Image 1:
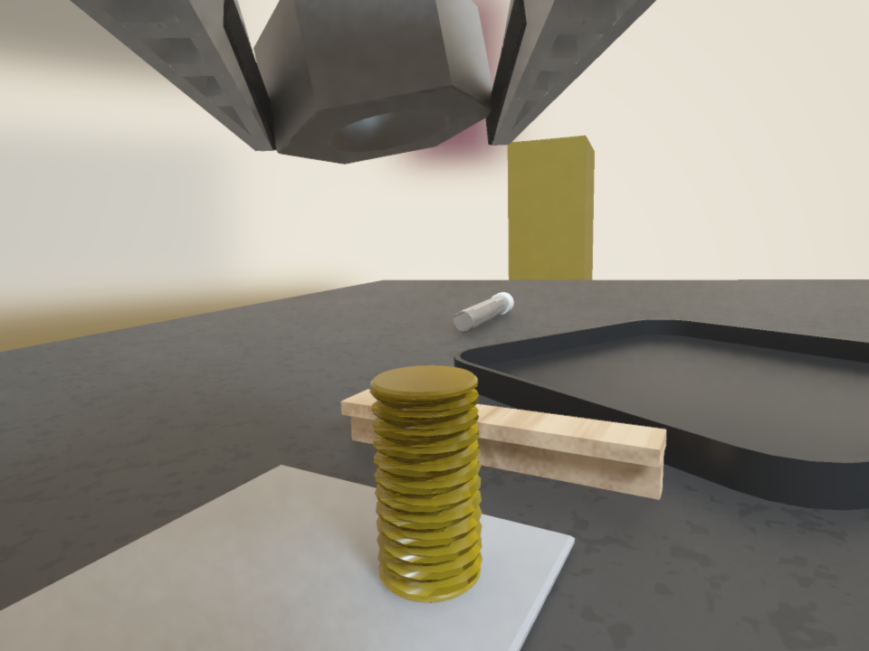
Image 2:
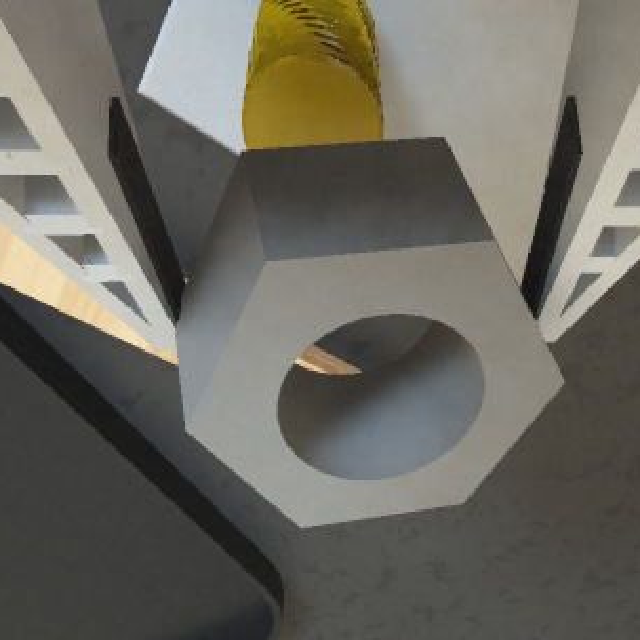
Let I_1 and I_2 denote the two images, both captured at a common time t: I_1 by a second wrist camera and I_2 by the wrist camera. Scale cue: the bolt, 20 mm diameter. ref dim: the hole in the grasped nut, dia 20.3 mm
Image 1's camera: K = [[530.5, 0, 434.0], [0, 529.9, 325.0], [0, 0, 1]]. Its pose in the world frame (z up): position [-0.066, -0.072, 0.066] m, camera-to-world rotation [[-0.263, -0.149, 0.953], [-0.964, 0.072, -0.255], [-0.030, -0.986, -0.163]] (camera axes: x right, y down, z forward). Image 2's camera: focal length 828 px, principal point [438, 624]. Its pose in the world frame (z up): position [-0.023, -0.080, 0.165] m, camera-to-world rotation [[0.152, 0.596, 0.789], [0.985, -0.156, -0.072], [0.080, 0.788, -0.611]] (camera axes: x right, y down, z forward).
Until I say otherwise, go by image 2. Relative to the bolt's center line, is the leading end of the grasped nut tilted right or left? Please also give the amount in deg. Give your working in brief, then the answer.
Leading end at [350, 297]
10 mm back along its center line: [369, 358]
If it were straight, that would be at [352, 352]
The difference has a component of 17.2 px right
At about 10.08 px/mm, that's 17.2 / 10.08 = 1.7 mm
Its rear end leans asin(1.7 / 10) = 10° that way, so its leading end points left
=> left, 10°
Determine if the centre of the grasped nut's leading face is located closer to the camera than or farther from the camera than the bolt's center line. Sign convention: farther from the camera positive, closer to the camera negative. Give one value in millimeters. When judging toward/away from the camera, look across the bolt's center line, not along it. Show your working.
Image 2: leading end at [350, 297], bolt at [313, 135]
Image 1: leading end at [388, 132], bolt at [424, 377]
Let g be the gap along the axis, d the offset away from image 2's camera, and s the offset to the right in image 2
s ≈ 4.5 mm
In image 2 it looks 14.5 mm out along the axis: 0.37 g + 0.93 d - 0.04 s = 14.5
In image 1 it looks 40.4 mm out along the axis: 0.97 g + 0.26 d = 40.4
Solving: g = 41.9 mm, d = -0.9 mm
=> -0.9
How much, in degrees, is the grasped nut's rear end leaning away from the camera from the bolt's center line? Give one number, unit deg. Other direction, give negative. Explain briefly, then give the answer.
Leading end at [350, 297]
10 mm back along its center line: [369, 358]
If it were straight, that would be at [352, 352]
The difference has a component of 6.0 px farther from the camera
At about 8.73 px/mm, that's 6.0 / 8.73 = 0.7 mm
Its rear end leans asin(0.7 / 10) = 4° that way, so its leading end points closer to the camera
=> 4
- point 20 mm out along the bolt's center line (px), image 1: [420, 265]
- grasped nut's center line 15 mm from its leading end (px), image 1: [369, 39]
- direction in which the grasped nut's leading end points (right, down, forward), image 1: [0.20, 0.98, 0.09]
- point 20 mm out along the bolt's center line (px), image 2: [311, 204]
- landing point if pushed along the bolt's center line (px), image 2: [346, 129]
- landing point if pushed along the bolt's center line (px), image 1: [399, 379]
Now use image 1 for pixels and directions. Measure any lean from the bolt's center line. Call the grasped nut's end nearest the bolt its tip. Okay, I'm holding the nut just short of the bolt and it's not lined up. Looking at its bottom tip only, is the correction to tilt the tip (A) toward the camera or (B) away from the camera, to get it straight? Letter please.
B
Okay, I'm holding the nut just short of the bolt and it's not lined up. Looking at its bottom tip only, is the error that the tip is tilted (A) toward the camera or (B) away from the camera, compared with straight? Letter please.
A
